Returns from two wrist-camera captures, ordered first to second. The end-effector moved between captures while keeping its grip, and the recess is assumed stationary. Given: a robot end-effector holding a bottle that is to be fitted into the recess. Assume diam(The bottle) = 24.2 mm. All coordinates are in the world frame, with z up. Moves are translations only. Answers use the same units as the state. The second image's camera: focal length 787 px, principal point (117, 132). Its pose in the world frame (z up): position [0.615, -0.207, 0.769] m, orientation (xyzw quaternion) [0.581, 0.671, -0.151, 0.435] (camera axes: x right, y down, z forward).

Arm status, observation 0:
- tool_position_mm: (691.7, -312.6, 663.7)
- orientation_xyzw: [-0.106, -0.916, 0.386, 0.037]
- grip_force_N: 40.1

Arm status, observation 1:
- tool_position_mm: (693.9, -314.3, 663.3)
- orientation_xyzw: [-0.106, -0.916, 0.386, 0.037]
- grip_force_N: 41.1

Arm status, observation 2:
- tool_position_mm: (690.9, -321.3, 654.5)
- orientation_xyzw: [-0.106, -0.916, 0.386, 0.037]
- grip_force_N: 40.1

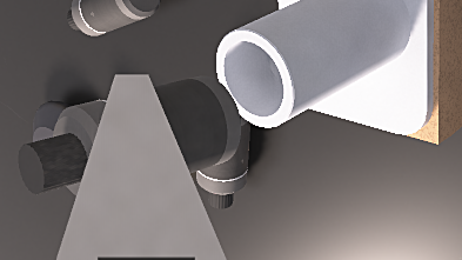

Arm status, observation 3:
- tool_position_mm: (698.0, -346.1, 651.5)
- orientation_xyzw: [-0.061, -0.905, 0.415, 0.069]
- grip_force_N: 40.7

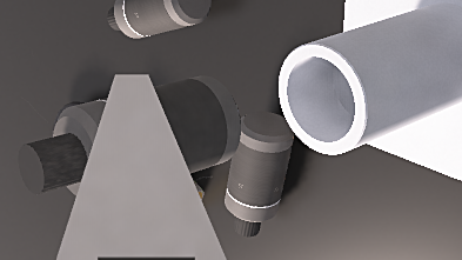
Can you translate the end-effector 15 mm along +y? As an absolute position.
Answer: (698.0, -331.1, 651.5)
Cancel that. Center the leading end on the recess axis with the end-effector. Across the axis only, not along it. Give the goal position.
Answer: (699.4, -338.6, 652.2)
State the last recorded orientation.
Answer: [-0.061, -0.905, 0.415, 0.069]
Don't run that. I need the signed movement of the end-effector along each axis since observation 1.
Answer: (4.1, -31.8, -11.8)
